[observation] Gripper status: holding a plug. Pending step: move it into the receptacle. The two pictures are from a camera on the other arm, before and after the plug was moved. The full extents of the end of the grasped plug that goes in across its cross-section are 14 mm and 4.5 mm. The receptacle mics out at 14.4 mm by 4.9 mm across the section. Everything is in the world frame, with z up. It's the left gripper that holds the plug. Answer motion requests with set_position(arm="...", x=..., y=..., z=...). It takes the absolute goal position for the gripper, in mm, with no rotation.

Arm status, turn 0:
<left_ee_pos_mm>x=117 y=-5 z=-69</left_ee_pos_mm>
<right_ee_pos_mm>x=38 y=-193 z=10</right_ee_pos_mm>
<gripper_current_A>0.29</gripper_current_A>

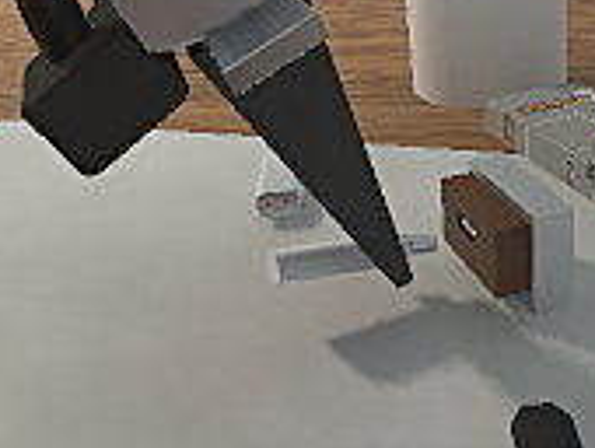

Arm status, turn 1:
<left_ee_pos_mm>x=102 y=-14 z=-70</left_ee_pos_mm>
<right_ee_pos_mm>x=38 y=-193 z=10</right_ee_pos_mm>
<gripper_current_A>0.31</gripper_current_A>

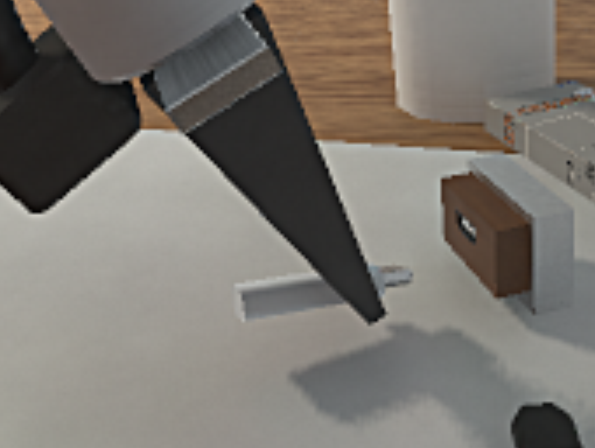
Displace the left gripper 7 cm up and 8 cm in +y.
set_position(arm="left", x=102, y=66, z=0)
